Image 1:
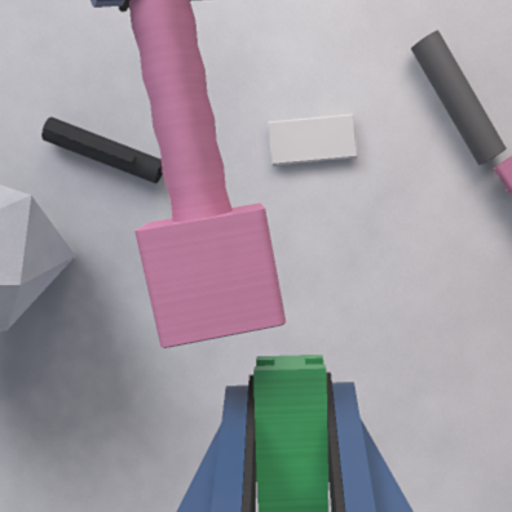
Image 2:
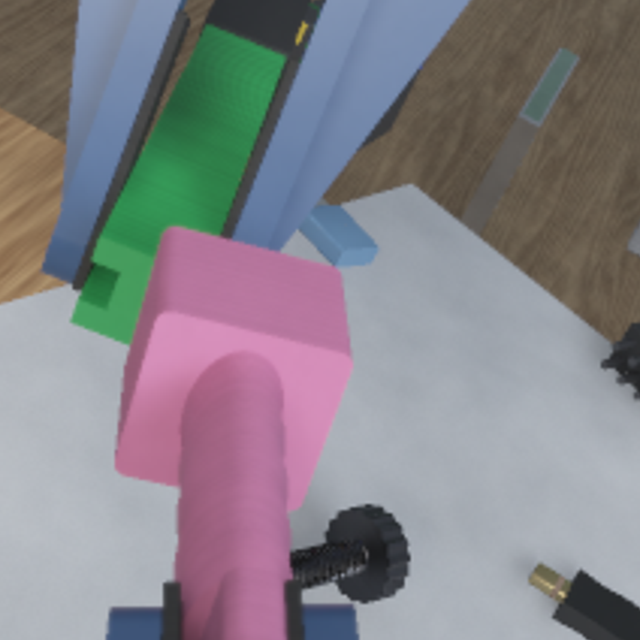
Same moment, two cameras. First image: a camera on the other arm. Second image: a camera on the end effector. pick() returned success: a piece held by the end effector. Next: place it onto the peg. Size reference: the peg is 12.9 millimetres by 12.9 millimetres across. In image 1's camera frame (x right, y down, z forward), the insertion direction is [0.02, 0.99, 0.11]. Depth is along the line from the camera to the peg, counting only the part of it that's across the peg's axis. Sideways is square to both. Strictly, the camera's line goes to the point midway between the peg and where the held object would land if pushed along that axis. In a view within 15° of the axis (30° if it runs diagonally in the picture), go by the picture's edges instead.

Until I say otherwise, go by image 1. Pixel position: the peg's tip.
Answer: x=289, y=362
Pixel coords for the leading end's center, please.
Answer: x=224, y=323
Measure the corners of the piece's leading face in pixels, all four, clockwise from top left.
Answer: x=171, y=322, x=278, y=301, x=287, y=325, x=159, y=349
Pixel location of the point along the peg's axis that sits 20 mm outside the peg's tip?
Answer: x=287, y=255
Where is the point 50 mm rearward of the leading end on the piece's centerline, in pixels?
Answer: x=164, y=23
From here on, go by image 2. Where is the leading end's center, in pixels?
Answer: x=231, y=323
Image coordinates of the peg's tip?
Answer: x=135, y=300
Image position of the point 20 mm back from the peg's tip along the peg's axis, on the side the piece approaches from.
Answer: x=95, y=392
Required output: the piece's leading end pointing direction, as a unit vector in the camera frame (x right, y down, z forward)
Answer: [-0.07, -0.54, 0.84]
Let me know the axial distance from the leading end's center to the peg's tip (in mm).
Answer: 8.8 mm
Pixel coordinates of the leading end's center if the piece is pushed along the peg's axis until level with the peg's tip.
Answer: x=244, y=285
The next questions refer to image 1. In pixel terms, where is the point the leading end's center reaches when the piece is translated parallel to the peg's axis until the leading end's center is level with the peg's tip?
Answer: x=226, y=372
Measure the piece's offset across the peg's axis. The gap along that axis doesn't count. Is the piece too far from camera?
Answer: No
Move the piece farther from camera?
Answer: Yes
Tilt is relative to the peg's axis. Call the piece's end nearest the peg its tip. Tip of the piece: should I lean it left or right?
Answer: Left.
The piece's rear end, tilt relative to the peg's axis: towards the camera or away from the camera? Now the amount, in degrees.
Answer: Towards, 4°
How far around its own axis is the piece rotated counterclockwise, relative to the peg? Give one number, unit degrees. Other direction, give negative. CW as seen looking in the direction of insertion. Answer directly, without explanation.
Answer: +4
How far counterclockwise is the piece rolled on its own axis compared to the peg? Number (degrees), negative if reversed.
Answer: +4
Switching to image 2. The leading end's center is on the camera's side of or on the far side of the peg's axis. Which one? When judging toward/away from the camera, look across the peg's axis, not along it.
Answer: Camera's side
